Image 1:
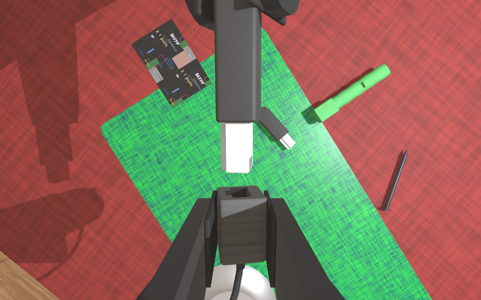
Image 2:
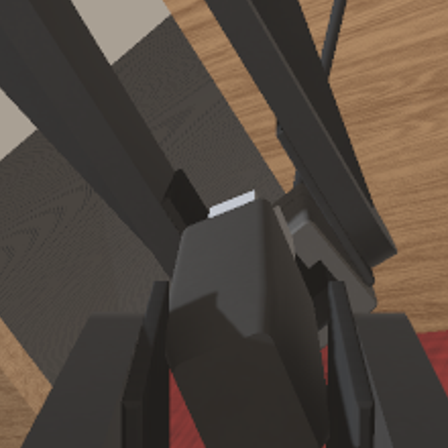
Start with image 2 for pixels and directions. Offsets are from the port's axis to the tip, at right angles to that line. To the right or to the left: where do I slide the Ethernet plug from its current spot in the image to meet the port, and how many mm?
To the right, 7.0 mm

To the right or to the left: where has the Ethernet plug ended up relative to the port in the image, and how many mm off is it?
To the left, 7.0 mm

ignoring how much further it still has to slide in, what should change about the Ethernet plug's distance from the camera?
make it farther

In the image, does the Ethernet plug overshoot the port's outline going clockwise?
Yes.

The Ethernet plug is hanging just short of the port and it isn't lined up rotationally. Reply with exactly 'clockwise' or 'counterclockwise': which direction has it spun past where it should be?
clockwise

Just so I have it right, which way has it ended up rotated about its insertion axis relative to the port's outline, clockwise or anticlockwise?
Clockwise
